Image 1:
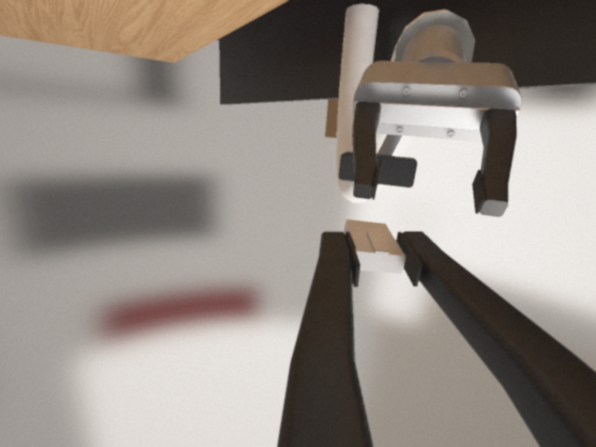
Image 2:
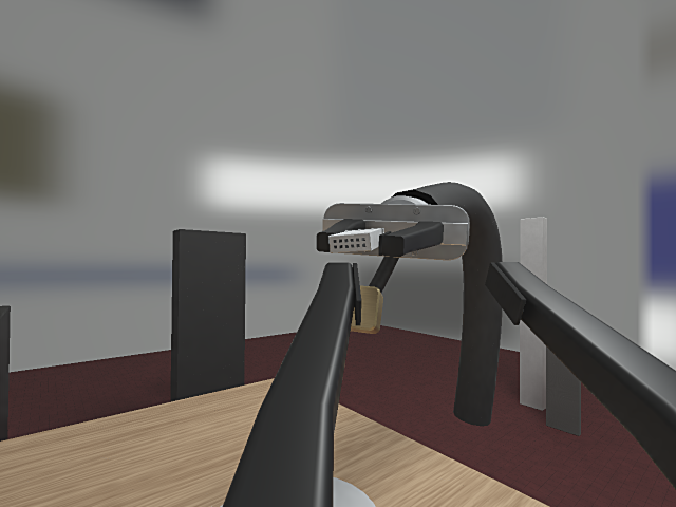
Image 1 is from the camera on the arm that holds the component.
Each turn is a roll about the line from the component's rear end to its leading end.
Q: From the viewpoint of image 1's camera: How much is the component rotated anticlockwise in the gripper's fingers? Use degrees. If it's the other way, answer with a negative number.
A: -7

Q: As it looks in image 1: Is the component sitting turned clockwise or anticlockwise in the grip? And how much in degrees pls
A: Clockwise, 7°

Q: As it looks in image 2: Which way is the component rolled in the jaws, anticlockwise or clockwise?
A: Anticlockwise

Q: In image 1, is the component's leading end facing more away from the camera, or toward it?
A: Away

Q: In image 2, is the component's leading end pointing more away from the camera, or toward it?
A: Toward
